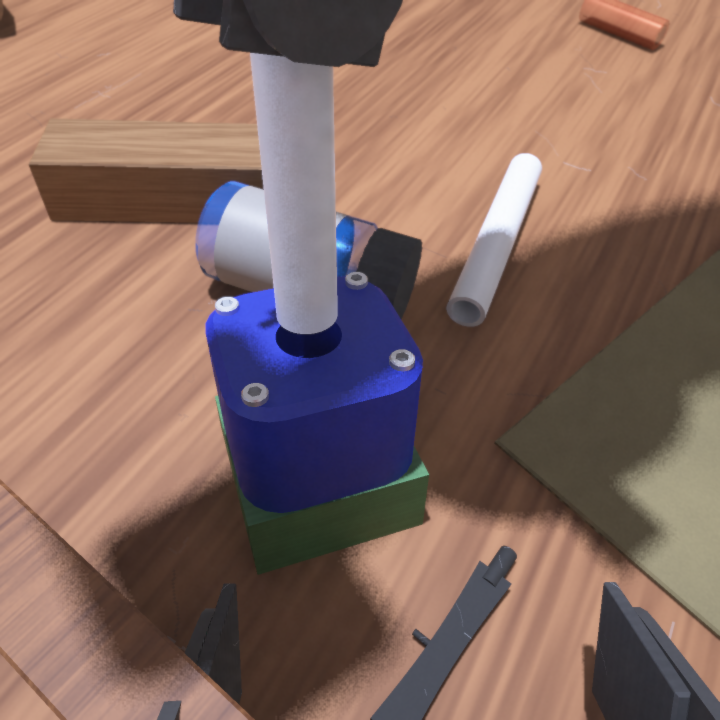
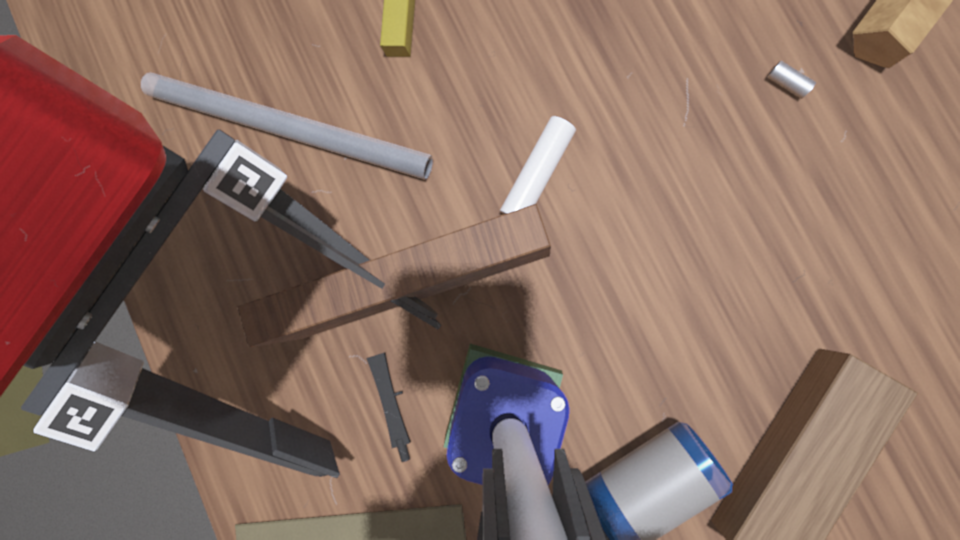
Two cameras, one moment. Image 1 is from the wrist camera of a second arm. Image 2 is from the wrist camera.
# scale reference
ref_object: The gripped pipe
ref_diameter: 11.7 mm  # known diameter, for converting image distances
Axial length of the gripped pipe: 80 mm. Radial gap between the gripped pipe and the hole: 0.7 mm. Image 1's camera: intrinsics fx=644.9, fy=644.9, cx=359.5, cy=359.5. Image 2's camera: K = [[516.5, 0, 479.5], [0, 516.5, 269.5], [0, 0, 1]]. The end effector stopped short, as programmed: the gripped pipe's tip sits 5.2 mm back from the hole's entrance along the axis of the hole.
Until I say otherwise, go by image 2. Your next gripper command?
It's lined up and straight, so guide it straight in.
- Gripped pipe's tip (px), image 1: [307, 314]
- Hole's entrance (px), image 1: [308, 335]
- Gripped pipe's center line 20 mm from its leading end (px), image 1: [301, 223]
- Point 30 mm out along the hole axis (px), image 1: [301, 199]
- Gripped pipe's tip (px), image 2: [510, 436]
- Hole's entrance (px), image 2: [508, 432]
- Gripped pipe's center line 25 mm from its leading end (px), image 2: [517, 464]
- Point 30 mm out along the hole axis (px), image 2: [515, 463]
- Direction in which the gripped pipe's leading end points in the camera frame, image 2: [-0.02, 0.02, 1.00]
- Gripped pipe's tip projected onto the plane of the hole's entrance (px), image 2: [509, 432]
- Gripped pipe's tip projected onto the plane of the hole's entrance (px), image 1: [308, 334]
